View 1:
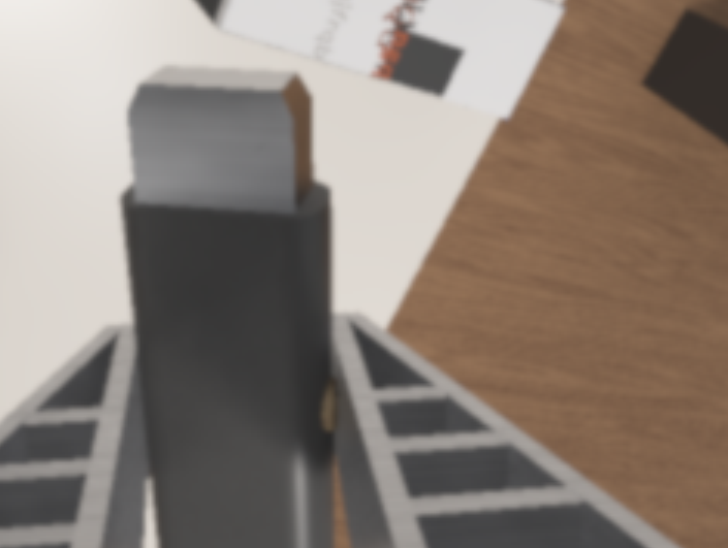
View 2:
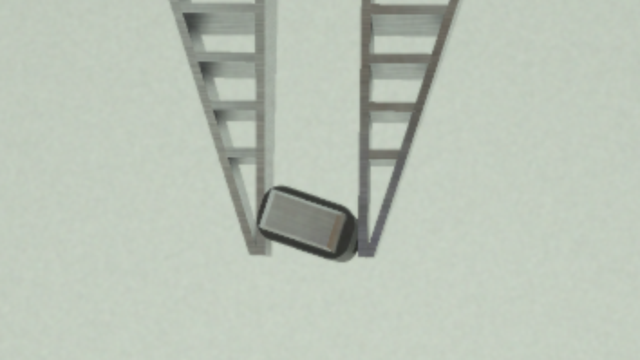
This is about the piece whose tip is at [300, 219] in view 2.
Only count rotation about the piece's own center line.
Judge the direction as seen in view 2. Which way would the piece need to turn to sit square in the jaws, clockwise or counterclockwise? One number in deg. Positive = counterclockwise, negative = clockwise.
18
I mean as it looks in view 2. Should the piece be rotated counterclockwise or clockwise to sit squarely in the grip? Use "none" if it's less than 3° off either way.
counterclockwise
